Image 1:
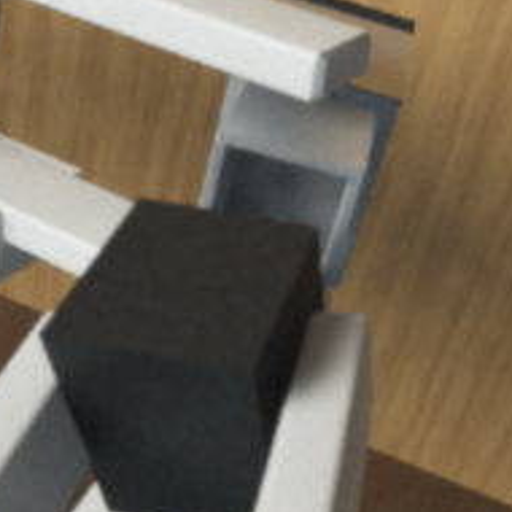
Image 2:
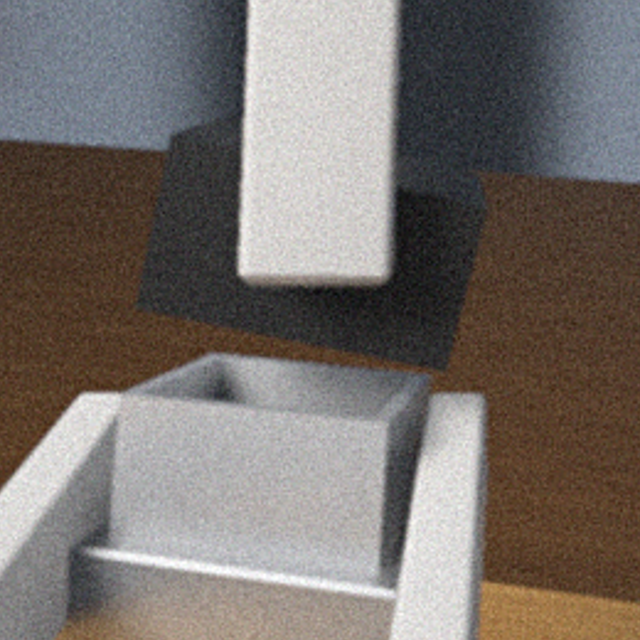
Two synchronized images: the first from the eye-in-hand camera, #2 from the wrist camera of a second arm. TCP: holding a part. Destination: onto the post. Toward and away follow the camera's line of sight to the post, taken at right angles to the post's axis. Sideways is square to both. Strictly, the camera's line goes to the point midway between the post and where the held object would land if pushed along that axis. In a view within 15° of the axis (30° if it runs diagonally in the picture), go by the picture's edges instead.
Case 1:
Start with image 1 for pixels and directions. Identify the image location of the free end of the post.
(266, 244)
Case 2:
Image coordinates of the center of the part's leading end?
(244, 305)
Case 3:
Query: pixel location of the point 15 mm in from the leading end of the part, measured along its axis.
(204, 384)
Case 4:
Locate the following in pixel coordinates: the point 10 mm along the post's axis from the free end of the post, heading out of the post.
(253, 280)
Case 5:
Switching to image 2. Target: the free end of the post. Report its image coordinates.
(288, 383)
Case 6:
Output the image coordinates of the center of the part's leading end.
(312, 307)
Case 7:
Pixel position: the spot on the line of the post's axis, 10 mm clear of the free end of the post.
(292, 322)
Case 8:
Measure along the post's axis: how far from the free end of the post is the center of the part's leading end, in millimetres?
13 mm
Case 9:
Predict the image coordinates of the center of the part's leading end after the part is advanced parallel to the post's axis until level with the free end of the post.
(306, 386)
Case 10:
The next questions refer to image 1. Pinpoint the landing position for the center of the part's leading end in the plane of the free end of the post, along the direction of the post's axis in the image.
(261, 257)
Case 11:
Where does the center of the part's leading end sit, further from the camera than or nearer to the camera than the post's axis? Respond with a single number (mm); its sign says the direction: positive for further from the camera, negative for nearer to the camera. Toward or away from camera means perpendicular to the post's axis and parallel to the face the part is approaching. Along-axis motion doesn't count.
3
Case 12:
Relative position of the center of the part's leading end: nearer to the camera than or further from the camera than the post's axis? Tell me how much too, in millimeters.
3 mm further
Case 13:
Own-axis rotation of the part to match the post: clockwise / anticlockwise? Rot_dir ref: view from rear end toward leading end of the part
Clockwise
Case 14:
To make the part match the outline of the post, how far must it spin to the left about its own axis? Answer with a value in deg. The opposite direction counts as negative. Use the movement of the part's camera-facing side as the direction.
-15
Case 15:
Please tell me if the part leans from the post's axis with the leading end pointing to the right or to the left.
Right
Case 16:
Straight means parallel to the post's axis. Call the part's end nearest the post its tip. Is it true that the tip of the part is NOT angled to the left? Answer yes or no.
yes
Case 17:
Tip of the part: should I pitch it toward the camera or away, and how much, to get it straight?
Away, 13°
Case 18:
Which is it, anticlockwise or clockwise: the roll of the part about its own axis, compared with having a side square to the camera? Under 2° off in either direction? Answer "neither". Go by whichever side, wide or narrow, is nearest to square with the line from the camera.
Anticlockwise
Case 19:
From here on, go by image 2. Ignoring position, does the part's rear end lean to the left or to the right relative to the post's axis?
Right
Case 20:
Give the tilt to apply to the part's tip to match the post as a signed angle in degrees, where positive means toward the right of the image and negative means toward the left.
+9°
